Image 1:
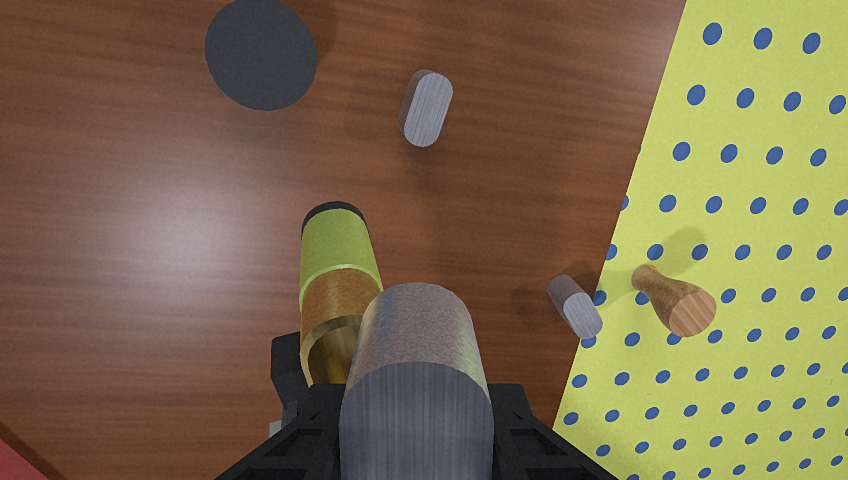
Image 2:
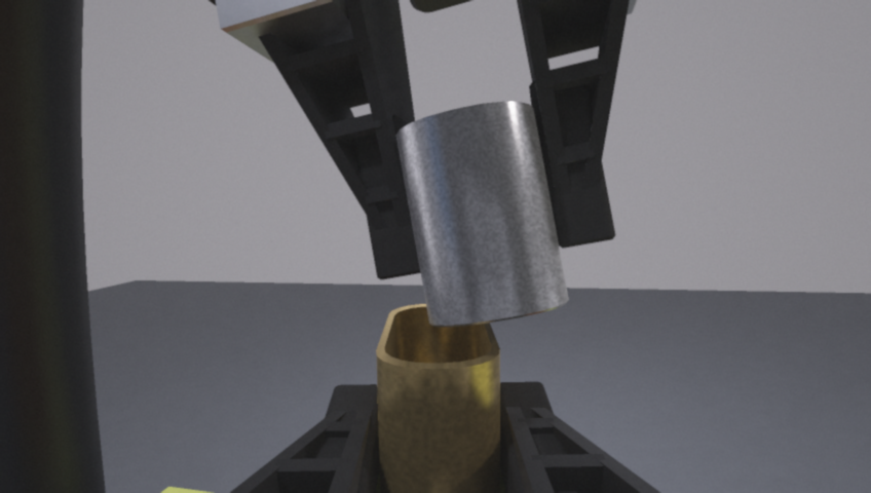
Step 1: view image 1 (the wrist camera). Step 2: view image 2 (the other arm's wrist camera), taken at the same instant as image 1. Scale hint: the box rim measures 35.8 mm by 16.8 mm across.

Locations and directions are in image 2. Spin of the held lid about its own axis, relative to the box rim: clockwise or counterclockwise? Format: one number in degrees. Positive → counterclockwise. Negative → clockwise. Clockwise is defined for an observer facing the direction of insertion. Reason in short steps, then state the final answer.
Across its leading end, its midline runs from [444, 313] to [566, 294]
Matched to the box rim, that would run from [443, 314] to [564, 293]
So it's rolled about 11° clockwise
=> -11

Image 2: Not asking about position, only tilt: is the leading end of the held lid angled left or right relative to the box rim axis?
Right

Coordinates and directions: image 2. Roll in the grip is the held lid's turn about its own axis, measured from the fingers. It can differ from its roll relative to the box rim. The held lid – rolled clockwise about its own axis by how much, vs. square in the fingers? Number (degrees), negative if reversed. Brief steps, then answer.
Across its leading end, its midline runs from [444, 313] to [566, 294]
Square in the fingers, that would run from [444, 313] to [566, 294]
So it's rolled about 0°
=> 0

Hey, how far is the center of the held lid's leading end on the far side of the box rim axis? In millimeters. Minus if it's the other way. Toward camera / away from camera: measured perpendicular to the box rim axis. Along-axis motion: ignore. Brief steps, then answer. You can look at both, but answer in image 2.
Image 2: leading end at [504, 303], box rim at [437, 329]
Image 1: leading end at [416, 381], box rim at [360, 397]
Let g be the gap along the axis, d the offset away from image 2's camera, and s the offset to the right in image 2
s ≈ 10.4 mm
In image 2 it looks 3.8 mm out along the axis: 0.96 g + 0.27 d - 0.02 s = 3.8
In image 1 it looks -1.0 mm out along the axis: 0.63 g - 0.78 d - 0.04 s = -1.0
Solving: g = 3.2 mm, d = 3.4 mm
=> +3.4

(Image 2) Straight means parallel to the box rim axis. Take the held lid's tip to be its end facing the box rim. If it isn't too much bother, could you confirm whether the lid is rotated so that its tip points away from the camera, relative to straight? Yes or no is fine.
No
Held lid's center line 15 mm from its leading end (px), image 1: [416, 435]
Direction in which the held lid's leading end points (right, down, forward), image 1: [-0.01, -0.28, 0.96]
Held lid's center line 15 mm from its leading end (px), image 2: [487, 211]
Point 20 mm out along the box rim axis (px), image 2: [435, 199]
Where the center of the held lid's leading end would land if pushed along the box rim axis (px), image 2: [504, 323]
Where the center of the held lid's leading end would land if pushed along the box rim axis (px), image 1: [413, 371]
